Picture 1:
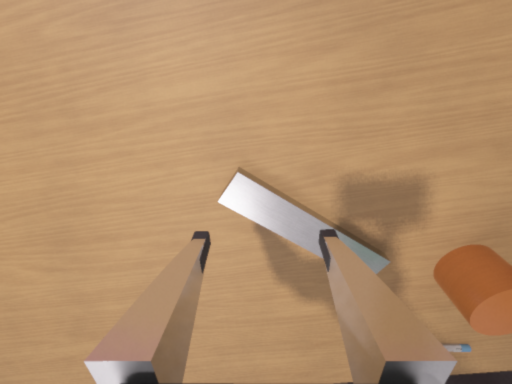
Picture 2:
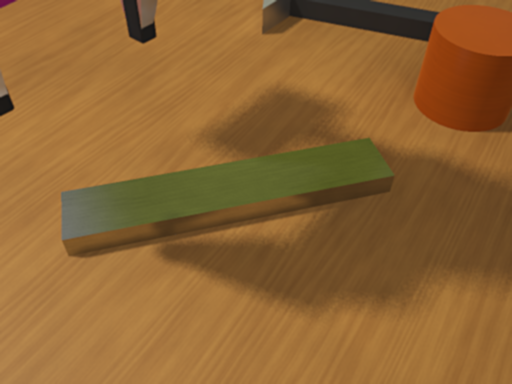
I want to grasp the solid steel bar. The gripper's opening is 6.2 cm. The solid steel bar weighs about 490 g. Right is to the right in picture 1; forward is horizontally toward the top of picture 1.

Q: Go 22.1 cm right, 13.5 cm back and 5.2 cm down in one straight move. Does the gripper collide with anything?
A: Yes
